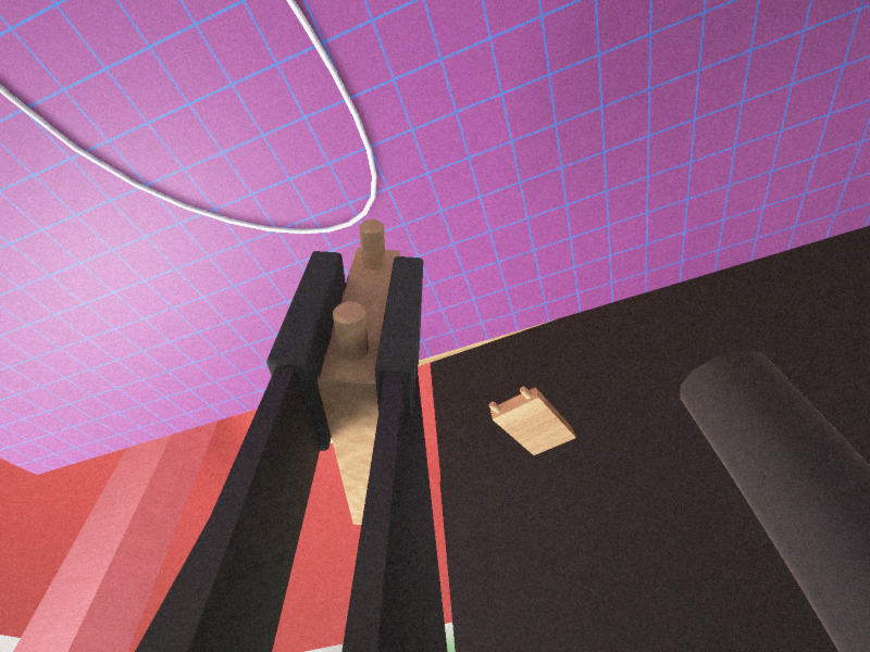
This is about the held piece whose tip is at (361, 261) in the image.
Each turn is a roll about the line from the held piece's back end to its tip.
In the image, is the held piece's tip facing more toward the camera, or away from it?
Toward
